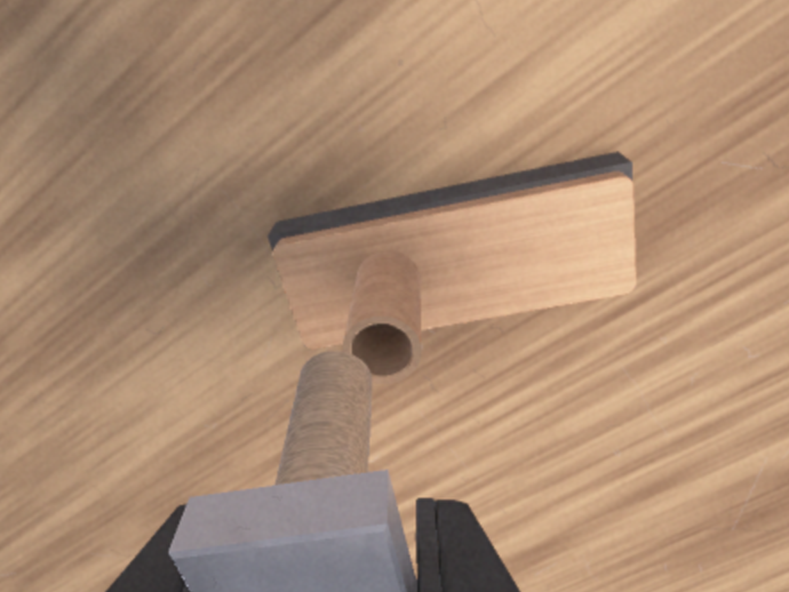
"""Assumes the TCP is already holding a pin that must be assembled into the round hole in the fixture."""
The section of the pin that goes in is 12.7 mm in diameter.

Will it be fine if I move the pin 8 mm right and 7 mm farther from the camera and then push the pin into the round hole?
Not yet. Swing the pin's tail end 2.2 degrees left, pivoting on its tip. Then make that move, and guide it straight in.
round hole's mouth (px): (381, 351)
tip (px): (336, 381)
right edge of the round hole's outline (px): (411, 355)
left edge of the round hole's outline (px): (351, 347)
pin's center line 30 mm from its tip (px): (317, 518)
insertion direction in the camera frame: [0.02, -0.49, 0.87]
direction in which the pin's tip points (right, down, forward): [-0.01, -0.51, 0.86]
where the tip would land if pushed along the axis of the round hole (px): (348, 318)
